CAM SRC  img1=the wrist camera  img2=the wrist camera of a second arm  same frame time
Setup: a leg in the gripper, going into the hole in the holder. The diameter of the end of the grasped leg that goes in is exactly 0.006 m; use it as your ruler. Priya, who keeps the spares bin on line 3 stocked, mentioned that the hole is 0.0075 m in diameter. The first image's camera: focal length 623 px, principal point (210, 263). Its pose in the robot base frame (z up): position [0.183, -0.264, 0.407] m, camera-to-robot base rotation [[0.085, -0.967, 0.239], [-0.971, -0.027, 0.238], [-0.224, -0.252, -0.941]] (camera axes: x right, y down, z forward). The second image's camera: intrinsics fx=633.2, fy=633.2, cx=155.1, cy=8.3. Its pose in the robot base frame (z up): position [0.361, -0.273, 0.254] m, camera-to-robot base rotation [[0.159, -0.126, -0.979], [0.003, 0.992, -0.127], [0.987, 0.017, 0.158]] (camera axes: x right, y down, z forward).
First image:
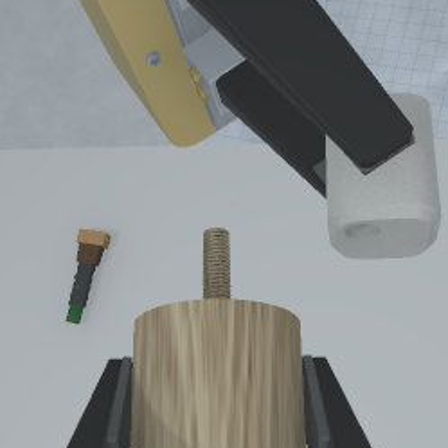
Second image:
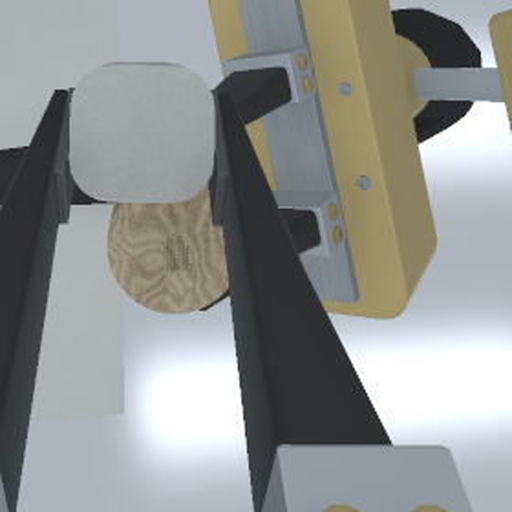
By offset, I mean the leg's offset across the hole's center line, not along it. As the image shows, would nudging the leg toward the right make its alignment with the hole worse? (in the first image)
No
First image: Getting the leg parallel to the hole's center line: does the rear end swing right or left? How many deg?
Left, 3.4 degrees
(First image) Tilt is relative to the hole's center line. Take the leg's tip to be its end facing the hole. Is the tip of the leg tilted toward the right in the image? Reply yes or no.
no
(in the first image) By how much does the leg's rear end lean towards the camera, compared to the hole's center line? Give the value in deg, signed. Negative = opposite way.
0.5
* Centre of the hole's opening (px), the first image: (362, 231)
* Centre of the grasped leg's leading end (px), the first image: (216, 233)
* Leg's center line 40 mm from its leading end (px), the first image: (217, 420)
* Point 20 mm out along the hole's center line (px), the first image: (366, 322)
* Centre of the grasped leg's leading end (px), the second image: (179, 282)
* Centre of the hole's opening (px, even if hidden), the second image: (164, 136)
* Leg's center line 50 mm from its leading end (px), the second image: (170, 209)
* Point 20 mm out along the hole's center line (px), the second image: (161, 125)
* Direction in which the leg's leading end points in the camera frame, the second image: [0.02, 0.00, -1.00]
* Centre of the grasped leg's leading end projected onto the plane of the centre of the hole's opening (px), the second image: (179, 283)
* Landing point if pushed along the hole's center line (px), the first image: (216, 231)
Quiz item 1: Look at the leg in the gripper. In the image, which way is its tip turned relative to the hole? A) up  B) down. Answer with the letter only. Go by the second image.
B
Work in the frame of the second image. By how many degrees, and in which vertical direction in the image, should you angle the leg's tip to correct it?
3.4° up
